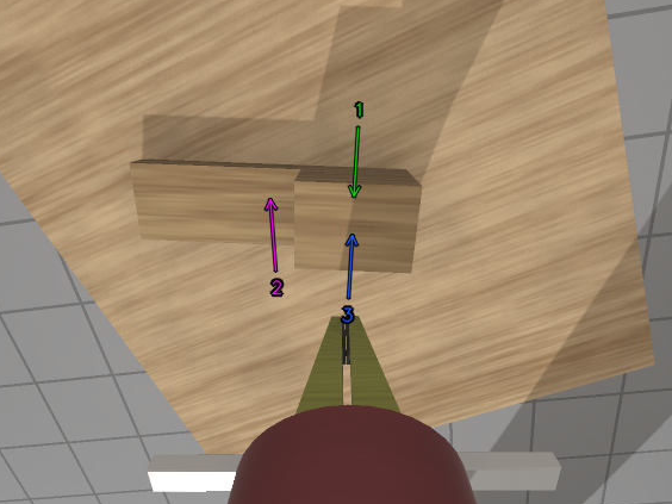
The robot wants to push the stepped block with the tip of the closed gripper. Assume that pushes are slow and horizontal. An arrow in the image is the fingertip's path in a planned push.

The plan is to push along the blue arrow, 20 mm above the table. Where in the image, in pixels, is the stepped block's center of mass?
[307, 210]

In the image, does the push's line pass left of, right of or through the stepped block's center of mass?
Right of it

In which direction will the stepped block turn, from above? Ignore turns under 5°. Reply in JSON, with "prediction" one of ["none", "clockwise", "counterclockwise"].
{"prediction": "counterclockwise"}
